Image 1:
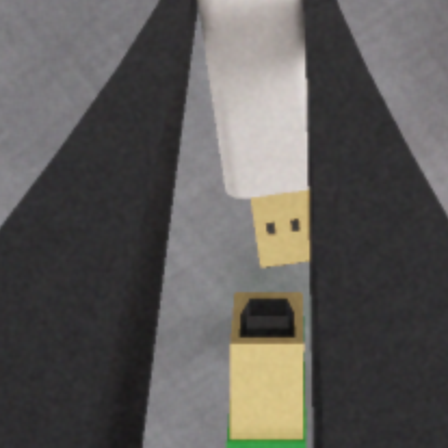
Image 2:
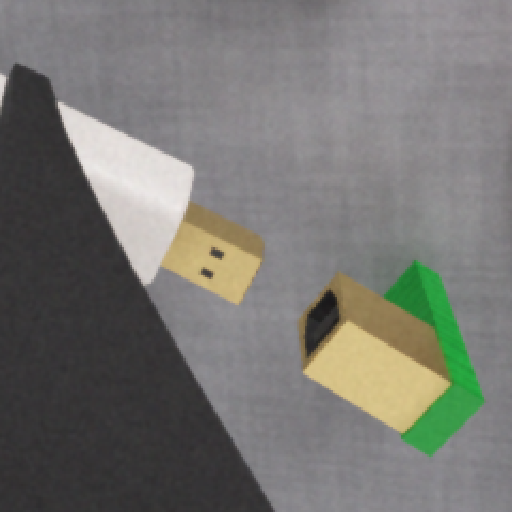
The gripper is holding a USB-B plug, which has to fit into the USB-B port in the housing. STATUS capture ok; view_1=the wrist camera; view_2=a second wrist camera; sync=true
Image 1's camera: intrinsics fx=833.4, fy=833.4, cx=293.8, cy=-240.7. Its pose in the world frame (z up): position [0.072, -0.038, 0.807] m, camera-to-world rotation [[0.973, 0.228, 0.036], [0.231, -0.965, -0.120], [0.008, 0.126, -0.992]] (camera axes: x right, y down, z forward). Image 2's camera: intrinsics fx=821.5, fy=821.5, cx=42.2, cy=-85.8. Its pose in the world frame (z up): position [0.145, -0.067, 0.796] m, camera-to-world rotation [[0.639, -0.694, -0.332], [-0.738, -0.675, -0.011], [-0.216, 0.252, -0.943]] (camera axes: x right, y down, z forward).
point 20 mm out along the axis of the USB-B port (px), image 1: [267, 195]
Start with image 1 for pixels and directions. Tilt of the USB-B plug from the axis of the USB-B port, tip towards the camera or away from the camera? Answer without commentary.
towards
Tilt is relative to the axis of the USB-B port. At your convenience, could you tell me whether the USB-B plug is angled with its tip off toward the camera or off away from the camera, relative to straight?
Toward
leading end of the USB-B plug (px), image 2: [253, 266]
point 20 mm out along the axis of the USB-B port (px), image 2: [196, 245]
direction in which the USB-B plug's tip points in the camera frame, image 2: [0.90, 0.40, -0.19]
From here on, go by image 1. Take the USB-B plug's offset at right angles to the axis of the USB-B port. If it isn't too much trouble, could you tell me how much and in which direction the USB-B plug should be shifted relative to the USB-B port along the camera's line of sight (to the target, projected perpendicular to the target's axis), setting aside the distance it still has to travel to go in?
2 mm away from the camera
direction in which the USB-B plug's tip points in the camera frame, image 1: [0.14, 0.99, 0.05]
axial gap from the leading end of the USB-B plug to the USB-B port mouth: 13 mm
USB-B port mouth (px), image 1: [267, 317]
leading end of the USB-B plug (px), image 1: [288, 249]
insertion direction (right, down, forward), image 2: [0.86, 0.50, -0.06]
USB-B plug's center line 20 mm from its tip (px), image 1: [269, 117]
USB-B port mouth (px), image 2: [320, 320]
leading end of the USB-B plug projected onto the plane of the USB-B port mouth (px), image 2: [335, 316]
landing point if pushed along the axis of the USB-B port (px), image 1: [288, 328]
